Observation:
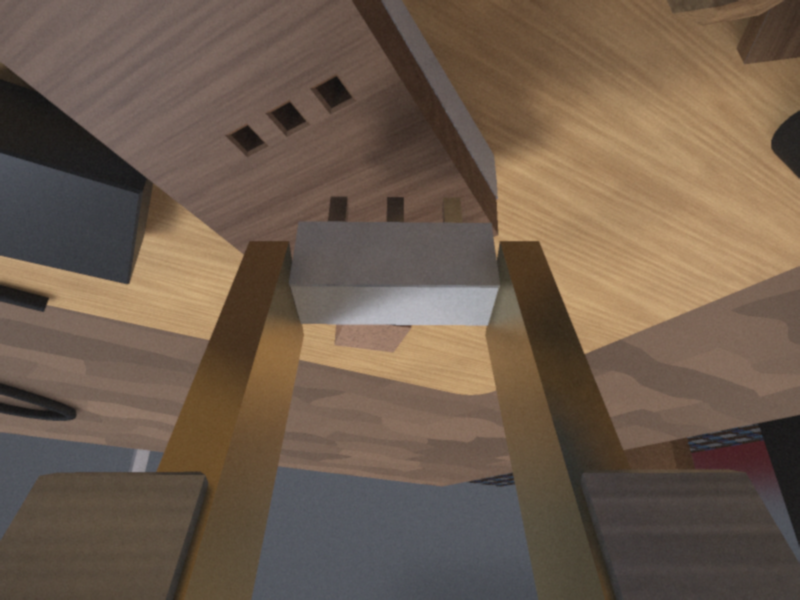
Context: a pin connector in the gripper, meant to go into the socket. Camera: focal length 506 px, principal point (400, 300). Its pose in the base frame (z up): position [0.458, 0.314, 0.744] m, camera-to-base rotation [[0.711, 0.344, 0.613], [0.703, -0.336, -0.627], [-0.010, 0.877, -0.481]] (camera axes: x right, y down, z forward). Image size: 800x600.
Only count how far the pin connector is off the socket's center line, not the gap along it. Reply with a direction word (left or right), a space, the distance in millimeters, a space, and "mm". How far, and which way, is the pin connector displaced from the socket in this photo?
right 25.5 mm
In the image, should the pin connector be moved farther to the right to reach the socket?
No
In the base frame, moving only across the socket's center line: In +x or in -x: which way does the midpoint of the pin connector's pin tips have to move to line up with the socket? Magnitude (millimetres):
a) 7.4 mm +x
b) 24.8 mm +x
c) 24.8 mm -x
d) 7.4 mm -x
c
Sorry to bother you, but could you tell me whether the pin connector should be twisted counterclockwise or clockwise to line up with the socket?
Counterclockwise
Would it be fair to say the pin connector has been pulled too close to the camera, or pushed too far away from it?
pushed
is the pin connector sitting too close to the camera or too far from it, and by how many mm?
too far from the camera, 5.9 mm
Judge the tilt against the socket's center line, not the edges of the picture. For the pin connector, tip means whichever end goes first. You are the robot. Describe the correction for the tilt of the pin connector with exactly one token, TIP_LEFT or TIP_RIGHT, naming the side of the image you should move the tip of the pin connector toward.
TIP_RIGHT
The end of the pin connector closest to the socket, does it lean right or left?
It leans left.
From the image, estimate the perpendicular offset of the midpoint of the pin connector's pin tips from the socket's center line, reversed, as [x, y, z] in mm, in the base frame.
[-24.8, -8.1, -2.5]
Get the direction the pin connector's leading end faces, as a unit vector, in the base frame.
[0.07, -0.08, -0.99]
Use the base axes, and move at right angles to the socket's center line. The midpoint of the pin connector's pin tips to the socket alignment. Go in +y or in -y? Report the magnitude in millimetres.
8.1 mm -y
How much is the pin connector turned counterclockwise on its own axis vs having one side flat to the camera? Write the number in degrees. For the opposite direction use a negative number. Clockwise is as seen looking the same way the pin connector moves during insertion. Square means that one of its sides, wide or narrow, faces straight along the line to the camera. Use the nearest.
0
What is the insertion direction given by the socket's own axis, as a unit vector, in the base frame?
[0.11, -0.03, -0.99]
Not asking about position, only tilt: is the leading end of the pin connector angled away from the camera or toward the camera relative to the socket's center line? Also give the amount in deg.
1 deg away
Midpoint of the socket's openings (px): (288, 118)
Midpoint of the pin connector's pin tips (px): (395, 203)
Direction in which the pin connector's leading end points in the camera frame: [0.00, -0.82, 0.57]
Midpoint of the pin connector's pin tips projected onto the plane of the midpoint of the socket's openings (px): (399, 168)
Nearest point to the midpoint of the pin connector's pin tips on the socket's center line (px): (277, 154)
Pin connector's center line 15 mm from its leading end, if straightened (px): (390, 257)
